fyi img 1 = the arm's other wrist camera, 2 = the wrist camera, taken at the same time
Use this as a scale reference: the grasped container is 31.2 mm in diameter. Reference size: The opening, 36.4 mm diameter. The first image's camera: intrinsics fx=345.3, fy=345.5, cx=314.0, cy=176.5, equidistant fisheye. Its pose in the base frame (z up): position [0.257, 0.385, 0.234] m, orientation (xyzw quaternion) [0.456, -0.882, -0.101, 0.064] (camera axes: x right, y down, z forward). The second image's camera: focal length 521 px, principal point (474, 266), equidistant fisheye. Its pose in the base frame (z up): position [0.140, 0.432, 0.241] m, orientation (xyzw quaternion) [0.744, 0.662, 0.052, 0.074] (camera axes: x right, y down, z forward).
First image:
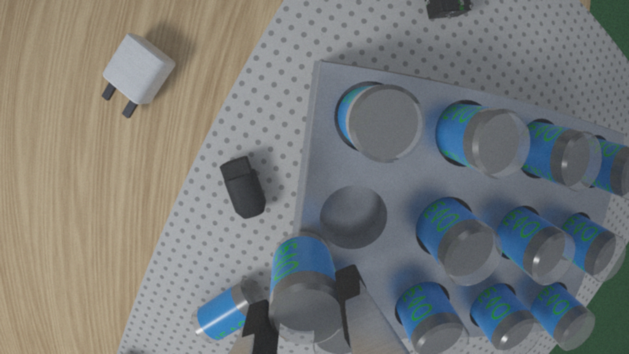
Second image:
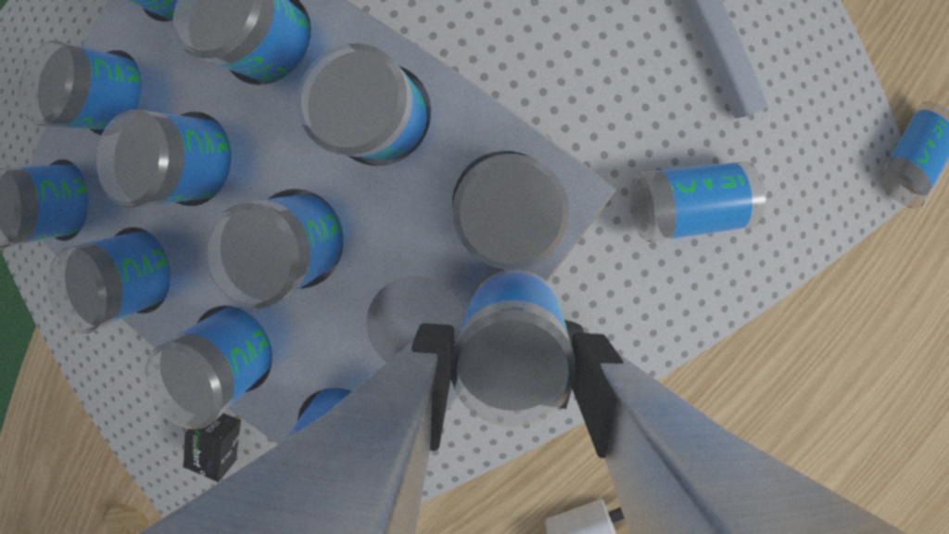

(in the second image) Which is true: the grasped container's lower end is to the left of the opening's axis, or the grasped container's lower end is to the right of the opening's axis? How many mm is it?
33.8 mm right

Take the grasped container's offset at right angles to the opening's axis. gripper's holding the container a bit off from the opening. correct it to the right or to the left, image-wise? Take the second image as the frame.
to the left

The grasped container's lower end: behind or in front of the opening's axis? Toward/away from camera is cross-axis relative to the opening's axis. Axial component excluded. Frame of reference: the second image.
in front
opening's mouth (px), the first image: (353, 218)
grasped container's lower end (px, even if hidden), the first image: (301, 256)
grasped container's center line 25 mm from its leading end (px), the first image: (303, 278)
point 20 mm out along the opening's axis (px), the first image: (359, 233)
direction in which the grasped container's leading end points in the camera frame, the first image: [-0.08, -0.21, 0.97]
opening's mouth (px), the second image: (416, 326)
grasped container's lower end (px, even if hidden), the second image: (514, 311)
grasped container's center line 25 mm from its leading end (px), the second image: (514, 333)
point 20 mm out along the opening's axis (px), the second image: (408, 344)
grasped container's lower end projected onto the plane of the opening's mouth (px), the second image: (514, 311)
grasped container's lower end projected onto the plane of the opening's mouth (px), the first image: (301, 255)

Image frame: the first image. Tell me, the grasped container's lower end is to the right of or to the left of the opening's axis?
left

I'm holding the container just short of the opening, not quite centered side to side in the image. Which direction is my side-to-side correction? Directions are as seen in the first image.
Rightward.
